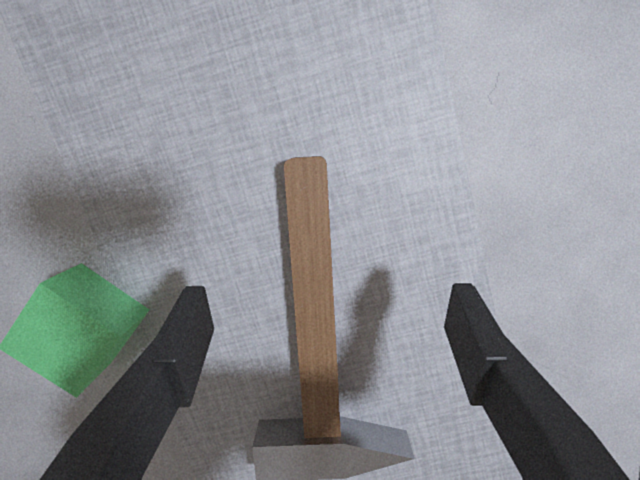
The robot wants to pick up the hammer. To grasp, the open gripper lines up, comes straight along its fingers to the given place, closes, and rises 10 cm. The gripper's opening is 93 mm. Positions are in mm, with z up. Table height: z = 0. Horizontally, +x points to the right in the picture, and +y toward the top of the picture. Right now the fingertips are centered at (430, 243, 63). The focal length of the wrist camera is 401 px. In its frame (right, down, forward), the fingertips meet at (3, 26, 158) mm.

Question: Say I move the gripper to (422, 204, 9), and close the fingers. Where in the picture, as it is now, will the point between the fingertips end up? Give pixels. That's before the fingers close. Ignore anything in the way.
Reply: (312, 334)

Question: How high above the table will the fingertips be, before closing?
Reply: 9 mm

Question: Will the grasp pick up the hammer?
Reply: Yes.
